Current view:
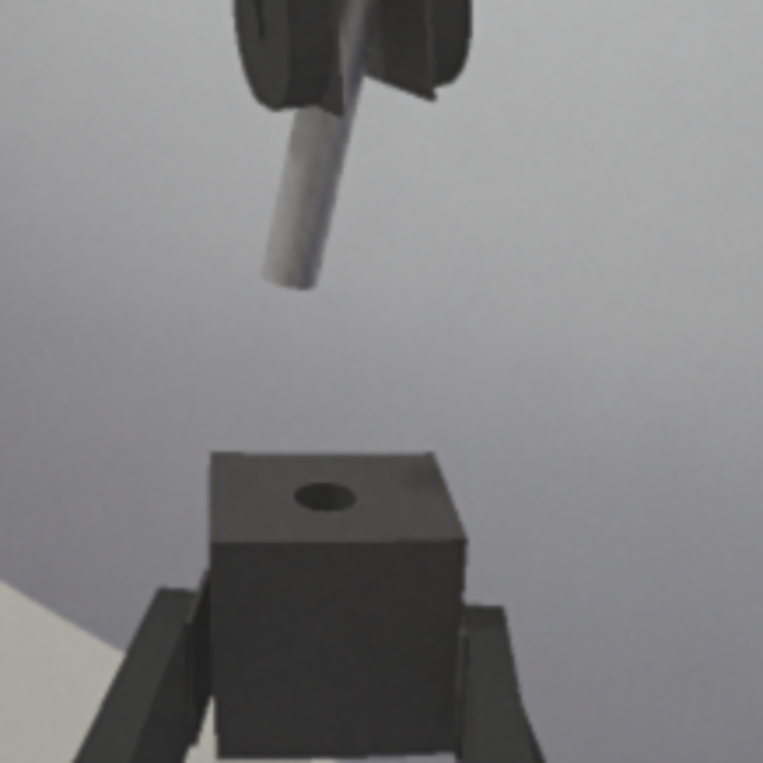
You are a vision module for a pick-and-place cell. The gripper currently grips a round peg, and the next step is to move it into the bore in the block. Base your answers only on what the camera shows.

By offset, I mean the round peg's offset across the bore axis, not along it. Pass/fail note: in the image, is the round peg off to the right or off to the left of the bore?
Off to the left
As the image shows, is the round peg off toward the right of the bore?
No
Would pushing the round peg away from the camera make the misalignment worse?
Yes
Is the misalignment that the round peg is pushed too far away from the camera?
Yes
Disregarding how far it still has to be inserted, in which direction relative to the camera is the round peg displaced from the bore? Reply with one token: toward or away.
away
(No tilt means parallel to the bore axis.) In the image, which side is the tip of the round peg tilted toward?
Left
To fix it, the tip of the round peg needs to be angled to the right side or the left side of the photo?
It needs to be angled to the right side.
